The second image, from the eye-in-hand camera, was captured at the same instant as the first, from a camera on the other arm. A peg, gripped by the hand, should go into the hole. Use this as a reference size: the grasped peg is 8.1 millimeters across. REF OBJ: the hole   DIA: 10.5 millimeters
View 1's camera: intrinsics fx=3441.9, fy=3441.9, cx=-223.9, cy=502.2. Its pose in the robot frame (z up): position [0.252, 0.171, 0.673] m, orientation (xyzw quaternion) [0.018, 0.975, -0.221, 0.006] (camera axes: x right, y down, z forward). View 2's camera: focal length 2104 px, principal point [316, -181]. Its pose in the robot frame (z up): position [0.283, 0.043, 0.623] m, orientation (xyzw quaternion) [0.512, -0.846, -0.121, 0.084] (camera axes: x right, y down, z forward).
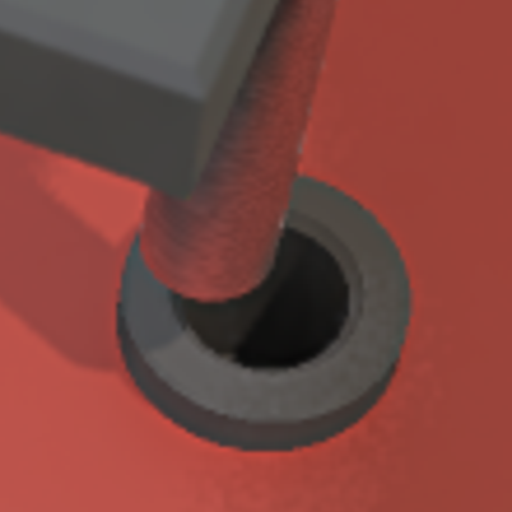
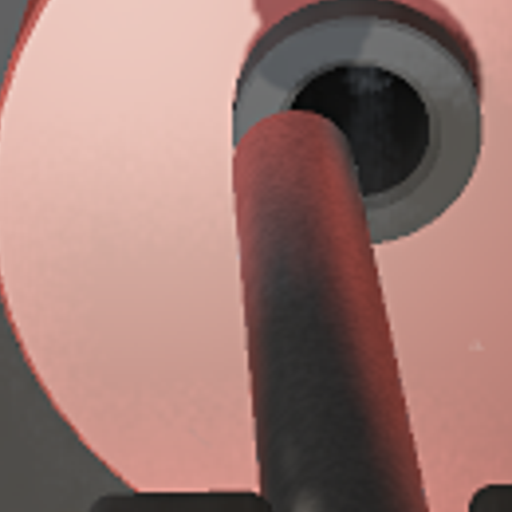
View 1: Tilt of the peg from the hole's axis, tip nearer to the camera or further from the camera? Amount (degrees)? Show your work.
Tip at [208, 241]
10 mm back along its center line: [228, 144]
If it were straight, that would be at [224, 152]
The difference has a component of 8.9 px further from the camera
At about 15.19 px/mm, that's 8.9 / 15.19 = 0.6 mm
Its rear end leans asin(0.6 / 10) = 3° that way, so its tip points nearer to the camera
Final answer: nearer, 3°
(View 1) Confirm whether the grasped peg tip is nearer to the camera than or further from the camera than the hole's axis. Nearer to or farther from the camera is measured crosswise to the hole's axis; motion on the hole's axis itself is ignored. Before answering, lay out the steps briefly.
View 1: tip at [208, 241], hole at [266, 289]
View 2: tip at [293, 167], hole at [358, 135]
Let g be the gap along the axis, d the offset away from view 1's camera, and s the offset to the right in view 1
s ≈ -4.0 mm
In view 1 it looks 2.1 mm out along the axis: 0.5 g + 0.87 d + 0.02 s = 2.1
In view 2 it looks -4.5 mm across the axis (right is positive): 0.99 d + 0.13 s = -4.5
Solving: g = 11.4 mm, d = -4.0 mm
Final answer: nearer
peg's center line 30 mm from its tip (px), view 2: [331, 422]
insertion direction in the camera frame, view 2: [-0.02, -0.29, 0.96]
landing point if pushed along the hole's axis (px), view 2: [291, 96]
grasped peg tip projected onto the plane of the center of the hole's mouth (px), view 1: [191, 332]
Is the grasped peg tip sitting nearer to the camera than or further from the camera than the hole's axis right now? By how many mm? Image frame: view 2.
nearer, 3.3 mm
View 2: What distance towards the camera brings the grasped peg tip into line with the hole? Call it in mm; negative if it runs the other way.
-3.3
